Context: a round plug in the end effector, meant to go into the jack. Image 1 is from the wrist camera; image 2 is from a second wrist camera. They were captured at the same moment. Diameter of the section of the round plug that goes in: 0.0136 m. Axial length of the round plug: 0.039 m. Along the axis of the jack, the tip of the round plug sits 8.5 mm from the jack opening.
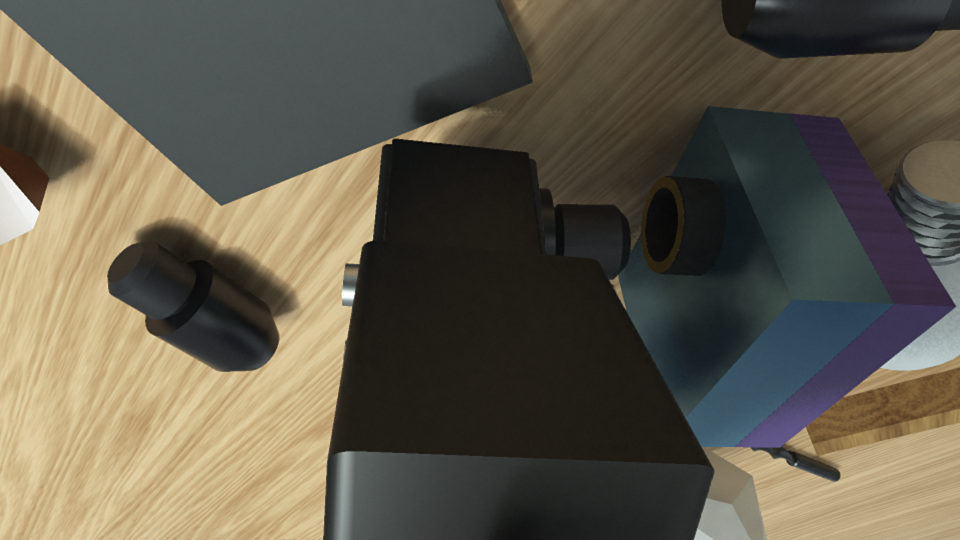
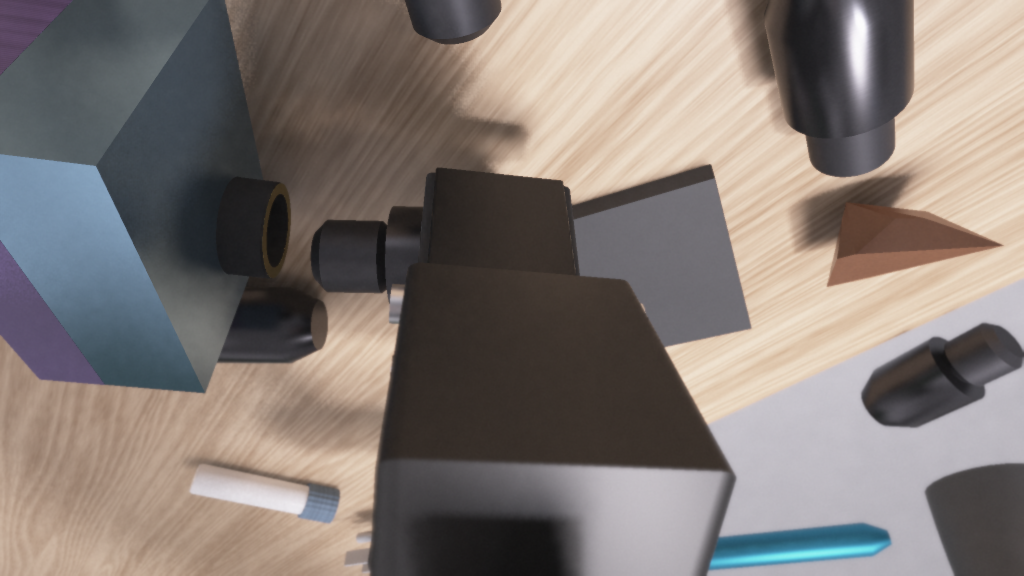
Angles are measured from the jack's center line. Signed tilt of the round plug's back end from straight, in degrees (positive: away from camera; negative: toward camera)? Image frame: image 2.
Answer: -3.6°
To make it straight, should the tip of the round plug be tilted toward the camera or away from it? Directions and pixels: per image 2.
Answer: The tip should be tilted 3.6° toward the camera.
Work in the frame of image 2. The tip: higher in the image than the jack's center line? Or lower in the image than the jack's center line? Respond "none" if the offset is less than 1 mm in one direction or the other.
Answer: lower
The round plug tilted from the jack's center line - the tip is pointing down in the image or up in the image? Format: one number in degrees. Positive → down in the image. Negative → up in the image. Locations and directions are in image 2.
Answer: 5.4
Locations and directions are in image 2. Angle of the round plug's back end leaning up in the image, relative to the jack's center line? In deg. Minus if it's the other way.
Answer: 5.4
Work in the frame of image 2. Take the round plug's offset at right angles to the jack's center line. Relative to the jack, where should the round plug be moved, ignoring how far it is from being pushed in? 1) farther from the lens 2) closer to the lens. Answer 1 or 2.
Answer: 1
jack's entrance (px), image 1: [660, 225]
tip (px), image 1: [623, 242]
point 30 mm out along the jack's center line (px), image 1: [504, 215]
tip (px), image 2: [317, 255]
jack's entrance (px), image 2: [277, 230]
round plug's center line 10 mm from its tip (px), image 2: [372, 256]
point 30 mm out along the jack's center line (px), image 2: [436, 249]
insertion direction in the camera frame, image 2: [-0.99, -0.11, -0.11]
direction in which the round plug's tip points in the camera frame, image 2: [-1.00, -0.02, -0.05]
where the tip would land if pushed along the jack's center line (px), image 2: [270, 250]
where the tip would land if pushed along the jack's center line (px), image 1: [667, 244]
